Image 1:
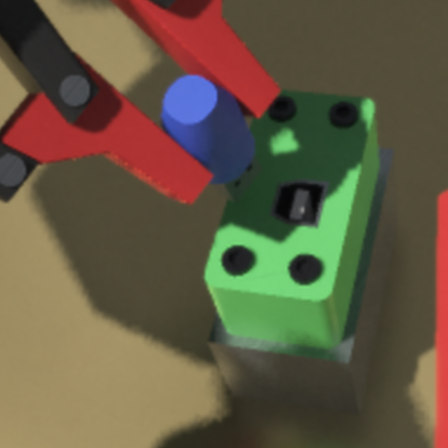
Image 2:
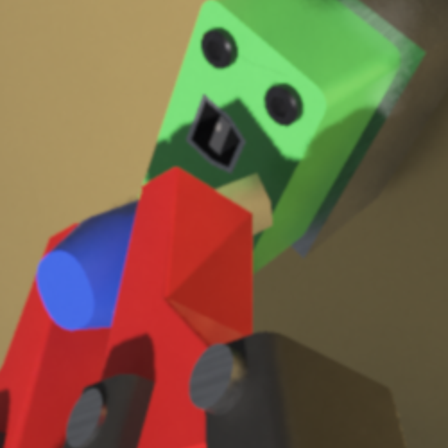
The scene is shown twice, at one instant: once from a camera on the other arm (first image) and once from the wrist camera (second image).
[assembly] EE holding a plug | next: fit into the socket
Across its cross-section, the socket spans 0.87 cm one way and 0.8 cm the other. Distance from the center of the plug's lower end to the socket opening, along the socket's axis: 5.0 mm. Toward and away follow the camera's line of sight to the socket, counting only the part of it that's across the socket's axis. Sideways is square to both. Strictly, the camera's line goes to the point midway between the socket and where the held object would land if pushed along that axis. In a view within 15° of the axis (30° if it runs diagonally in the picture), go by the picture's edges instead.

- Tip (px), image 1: [234, 176]
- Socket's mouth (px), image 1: [298, 202]
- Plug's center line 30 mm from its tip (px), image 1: [194, 106]
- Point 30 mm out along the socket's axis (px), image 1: [276, 96]
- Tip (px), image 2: [248, 206]
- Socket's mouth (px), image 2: [216, 137]
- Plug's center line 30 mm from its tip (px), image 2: [84, 281]
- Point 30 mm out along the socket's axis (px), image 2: [43, 231]
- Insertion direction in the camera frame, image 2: [0.59, -0.34, 0.73]
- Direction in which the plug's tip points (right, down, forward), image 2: [0.50, -0.14, 0.85]
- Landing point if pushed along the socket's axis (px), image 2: [270, 191]
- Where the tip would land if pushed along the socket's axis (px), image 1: [238, 192]

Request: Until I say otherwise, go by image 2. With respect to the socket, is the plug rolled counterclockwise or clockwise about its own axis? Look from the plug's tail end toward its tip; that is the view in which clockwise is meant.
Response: Clockwise

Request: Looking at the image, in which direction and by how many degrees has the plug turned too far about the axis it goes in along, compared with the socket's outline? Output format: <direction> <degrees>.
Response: clockwise 26

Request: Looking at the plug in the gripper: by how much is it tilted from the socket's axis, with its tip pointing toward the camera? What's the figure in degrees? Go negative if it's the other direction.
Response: -12

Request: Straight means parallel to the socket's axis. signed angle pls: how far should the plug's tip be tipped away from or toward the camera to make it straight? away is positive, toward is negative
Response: -12°

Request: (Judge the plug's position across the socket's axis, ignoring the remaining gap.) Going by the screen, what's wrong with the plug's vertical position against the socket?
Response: It's low

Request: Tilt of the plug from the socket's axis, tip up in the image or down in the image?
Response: Down

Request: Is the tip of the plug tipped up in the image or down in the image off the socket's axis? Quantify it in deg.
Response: Down, 7°

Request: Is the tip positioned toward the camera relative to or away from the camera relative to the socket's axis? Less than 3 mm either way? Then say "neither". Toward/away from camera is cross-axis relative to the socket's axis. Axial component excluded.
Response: Toward

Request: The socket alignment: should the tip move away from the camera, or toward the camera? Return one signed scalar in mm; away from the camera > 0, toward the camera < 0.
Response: +4

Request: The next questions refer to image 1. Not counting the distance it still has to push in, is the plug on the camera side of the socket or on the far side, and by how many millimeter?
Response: On the far side, 6 mm.

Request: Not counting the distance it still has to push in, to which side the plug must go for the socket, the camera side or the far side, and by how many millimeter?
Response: To the camera side, 6 mm.
